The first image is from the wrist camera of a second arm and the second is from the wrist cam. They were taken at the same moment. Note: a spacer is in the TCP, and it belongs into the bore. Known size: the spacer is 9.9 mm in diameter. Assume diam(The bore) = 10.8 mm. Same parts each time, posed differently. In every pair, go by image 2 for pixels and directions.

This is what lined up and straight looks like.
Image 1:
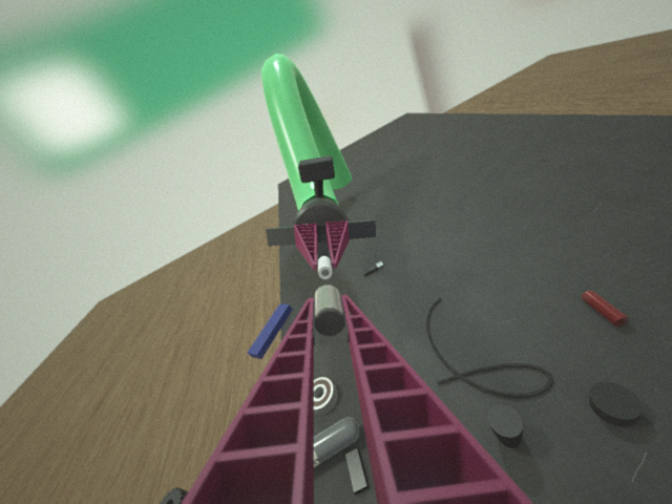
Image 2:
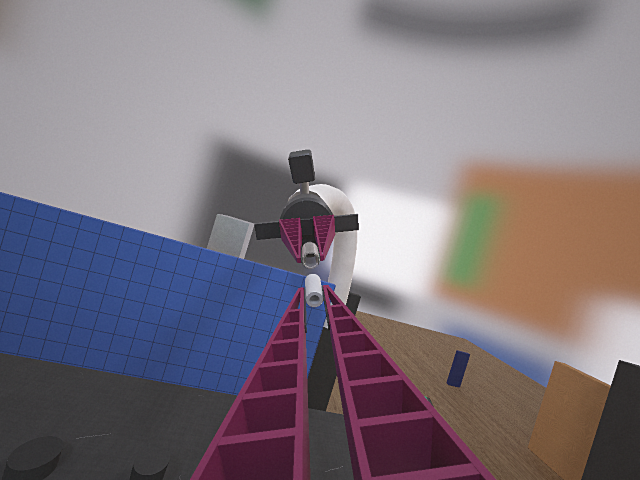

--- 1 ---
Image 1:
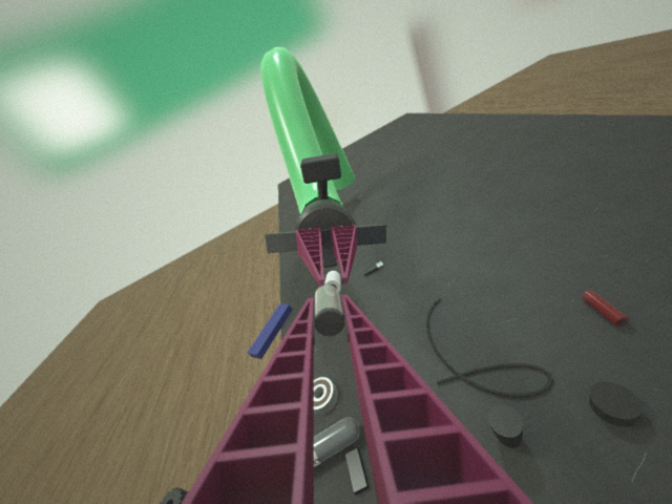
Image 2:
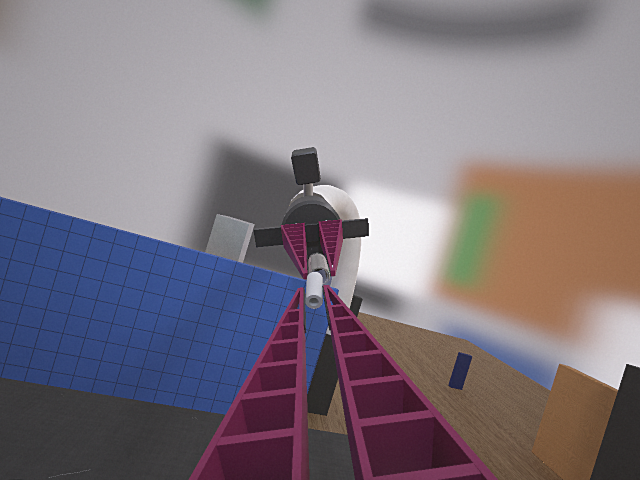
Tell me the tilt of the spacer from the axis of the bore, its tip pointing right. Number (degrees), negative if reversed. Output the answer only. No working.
5

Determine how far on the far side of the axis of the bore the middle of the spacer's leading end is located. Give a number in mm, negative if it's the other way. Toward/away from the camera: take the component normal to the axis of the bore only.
-2

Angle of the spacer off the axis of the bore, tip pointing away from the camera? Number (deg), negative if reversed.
-7

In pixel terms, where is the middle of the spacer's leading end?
(314, 278)

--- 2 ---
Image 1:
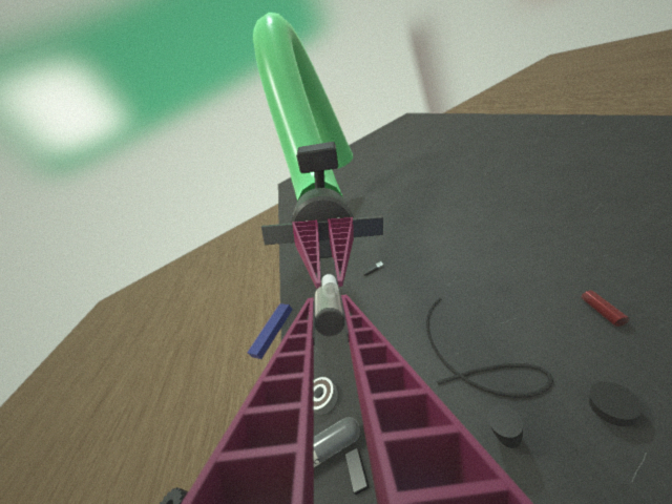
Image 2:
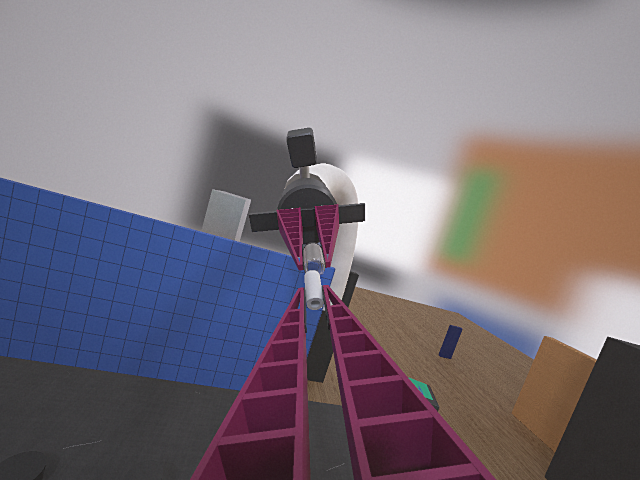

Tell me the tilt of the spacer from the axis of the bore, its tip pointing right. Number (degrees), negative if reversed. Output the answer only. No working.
-1

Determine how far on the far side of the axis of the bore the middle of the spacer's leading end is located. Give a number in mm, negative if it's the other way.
1

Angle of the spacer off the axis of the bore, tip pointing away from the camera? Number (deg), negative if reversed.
-10

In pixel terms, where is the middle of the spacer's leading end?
(312, 276)

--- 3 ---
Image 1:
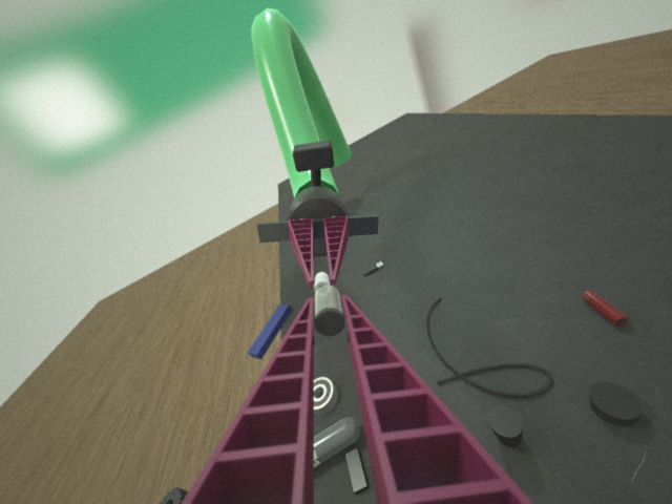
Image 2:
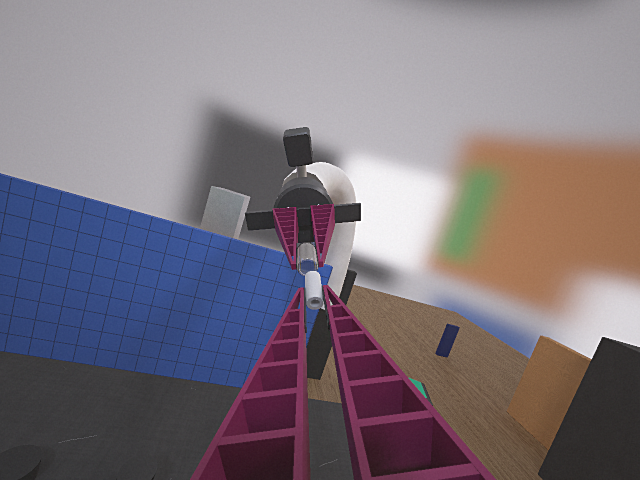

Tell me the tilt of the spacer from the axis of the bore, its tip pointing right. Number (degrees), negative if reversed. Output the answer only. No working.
0

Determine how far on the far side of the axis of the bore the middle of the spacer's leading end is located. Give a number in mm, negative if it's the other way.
1

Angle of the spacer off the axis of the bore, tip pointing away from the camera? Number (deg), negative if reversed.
-7

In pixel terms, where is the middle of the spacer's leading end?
(312, 277)

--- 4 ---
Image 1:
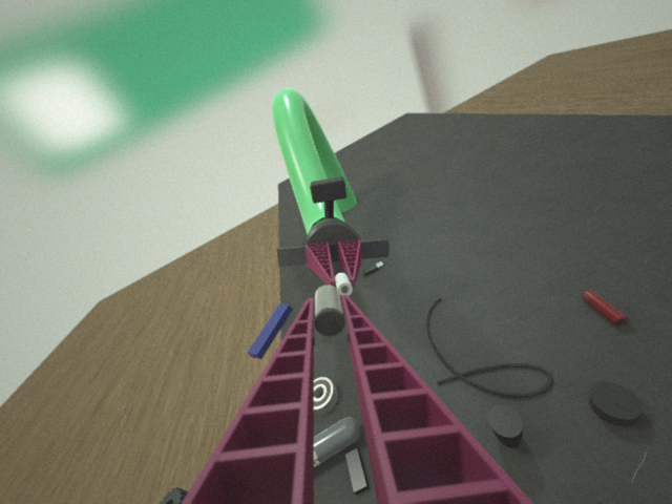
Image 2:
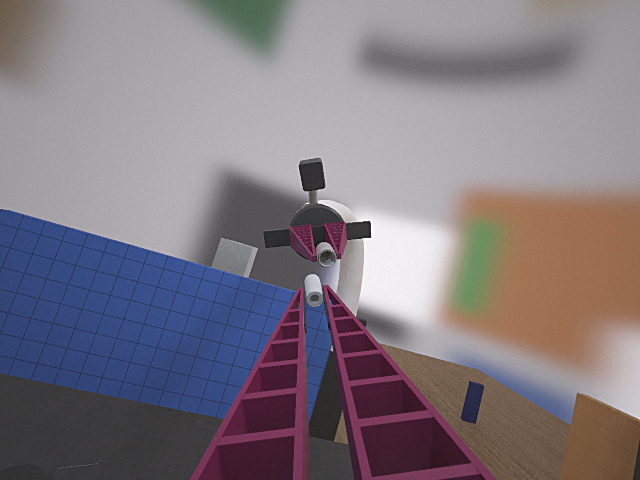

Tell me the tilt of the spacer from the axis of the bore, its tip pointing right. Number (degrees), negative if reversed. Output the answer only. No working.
-1

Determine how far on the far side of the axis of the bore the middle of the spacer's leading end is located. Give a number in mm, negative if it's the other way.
7

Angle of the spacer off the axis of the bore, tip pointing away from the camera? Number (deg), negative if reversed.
-5

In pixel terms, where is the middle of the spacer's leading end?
(312, 281)
